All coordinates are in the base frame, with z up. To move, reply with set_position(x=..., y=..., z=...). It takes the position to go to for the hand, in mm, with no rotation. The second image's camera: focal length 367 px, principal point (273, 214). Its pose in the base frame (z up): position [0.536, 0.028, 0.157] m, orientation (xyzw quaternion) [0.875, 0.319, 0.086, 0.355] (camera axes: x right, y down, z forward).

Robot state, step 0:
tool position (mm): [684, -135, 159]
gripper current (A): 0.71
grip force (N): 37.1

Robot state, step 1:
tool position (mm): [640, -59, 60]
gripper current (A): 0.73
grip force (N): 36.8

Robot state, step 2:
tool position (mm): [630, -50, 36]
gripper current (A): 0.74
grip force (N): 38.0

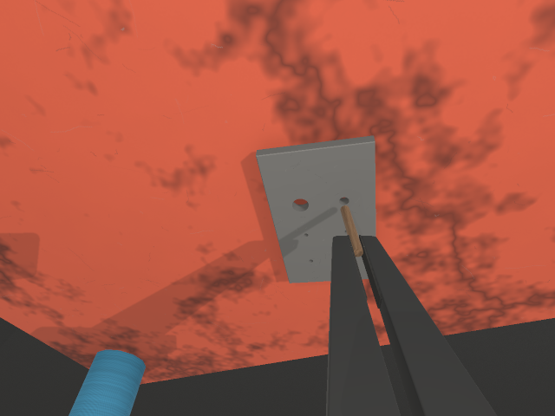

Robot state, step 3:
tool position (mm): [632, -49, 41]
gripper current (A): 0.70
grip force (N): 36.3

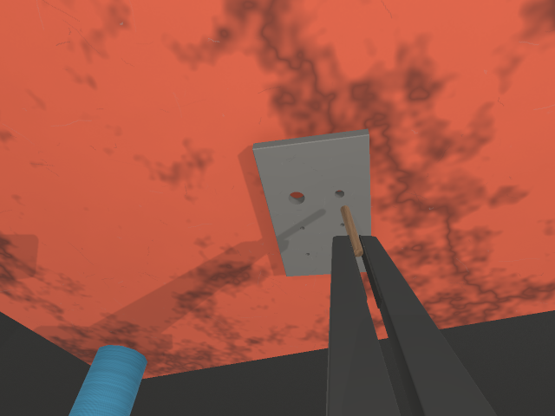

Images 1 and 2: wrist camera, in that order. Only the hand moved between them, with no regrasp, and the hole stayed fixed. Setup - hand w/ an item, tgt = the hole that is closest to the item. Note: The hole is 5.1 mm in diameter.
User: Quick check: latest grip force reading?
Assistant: 36.3 N
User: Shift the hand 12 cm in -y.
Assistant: set_position(x=632, y=-169, z=41)
